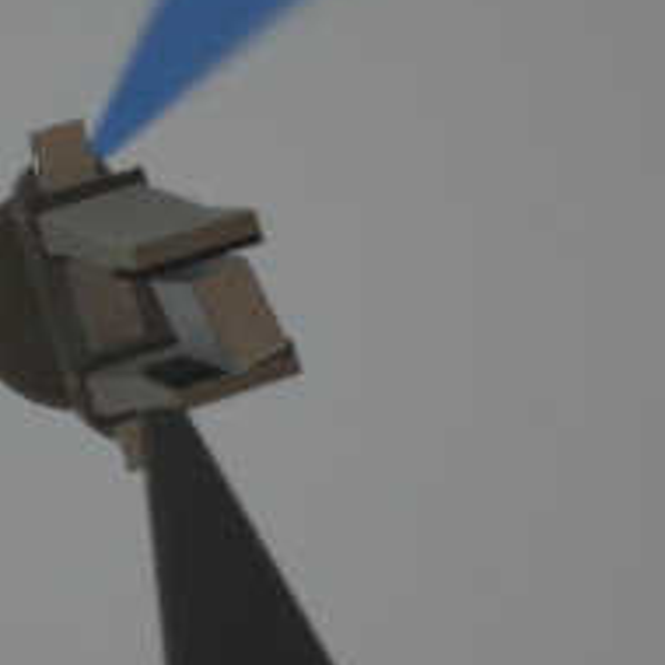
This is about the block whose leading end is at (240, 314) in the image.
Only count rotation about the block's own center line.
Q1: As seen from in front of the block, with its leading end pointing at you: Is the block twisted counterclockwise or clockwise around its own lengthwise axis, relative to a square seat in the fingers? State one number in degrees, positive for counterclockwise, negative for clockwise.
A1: 10
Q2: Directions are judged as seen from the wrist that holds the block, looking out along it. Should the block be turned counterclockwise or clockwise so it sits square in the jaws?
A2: counterclockwise
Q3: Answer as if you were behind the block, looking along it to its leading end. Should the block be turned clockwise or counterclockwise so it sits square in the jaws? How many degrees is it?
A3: counterclockwise, 10 deg
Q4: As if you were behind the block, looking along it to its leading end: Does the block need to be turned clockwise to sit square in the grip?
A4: no
